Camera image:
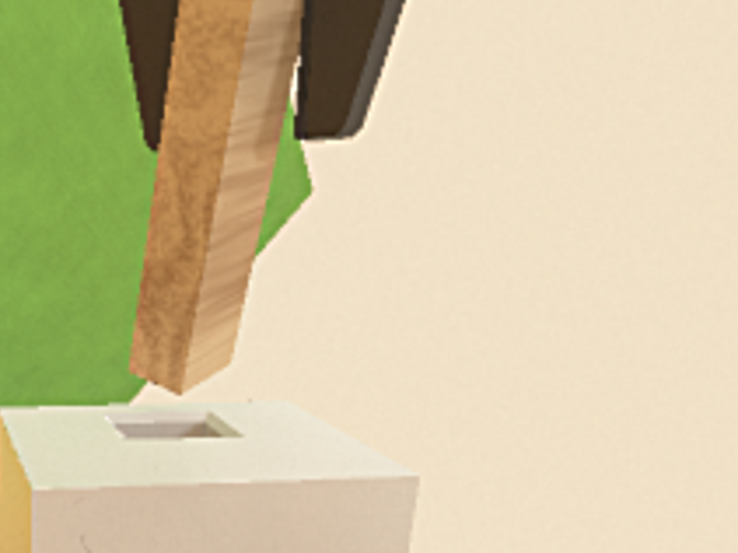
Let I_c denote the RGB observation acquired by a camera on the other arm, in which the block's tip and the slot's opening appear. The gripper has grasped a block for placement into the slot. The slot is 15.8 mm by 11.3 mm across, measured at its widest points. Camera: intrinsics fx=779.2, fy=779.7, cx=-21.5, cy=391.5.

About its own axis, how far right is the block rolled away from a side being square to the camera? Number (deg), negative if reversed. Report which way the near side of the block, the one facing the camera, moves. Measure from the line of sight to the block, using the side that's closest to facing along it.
-29.1

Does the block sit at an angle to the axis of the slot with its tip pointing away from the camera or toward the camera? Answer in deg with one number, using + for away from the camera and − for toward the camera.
15.7

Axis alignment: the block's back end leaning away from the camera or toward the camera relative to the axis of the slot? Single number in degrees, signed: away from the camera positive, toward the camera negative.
-15.7

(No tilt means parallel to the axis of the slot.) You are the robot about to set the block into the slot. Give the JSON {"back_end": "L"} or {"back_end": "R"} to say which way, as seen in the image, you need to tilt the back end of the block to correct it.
{"back_end": "L"}

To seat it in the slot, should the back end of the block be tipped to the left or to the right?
left

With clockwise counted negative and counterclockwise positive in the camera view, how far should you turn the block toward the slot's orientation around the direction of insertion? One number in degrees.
-38.4°

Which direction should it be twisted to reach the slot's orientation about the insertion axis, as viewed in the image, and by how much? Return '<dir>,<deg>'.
clockwise,38.4

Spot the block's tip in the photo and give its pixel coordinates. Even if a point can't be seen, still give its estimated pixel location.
(179, 370)

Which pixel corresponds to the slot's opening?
(170, 424)

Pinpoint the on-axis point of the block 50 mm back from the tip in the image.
(240, 29)

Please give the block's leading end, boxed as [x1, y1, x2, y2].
[133, 348, 225, 395]

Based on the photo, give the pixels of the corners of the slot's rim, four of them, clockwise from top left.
(112, 415), (204, 413), (231, 433), (132, 436)

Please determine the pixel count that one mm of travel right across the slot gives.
6.4

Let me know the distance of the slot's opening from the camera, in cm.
12.9 cm

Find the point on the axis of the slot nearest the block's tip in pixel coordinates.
(173, 373)

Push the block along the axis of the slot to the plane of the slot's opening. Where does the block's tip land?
(176, 420)

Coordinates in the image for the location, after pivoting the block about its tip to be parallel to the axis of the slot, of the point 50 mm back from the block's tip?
(203, 32)
